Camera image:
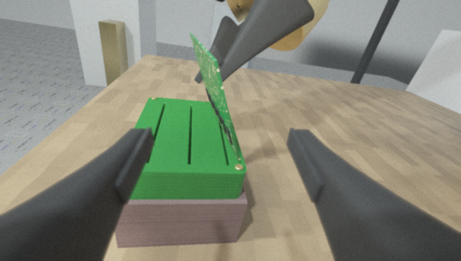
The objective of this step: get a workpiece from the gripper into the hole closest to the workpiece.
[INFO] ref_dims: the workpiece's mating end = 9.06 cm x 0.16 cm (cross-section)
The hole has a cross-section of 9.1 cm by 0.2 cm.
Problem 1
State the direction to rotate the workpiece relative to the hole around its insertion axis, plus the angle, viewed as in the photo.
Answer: clockwise, 9°

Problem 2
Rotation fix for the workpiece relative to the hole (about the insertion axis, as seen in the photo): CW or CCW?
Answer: CW

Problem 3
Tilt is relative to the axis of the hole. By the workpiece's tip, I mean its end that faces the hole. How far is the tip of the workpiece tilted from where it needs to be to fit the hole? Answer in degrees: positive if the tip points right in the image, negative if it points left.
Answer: +20°

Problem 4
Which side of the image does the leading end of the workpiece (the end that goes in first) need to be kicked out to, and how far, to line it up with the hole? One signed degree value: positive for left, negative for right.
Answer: 20°

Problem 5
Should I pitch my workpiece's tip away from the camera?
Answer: No.
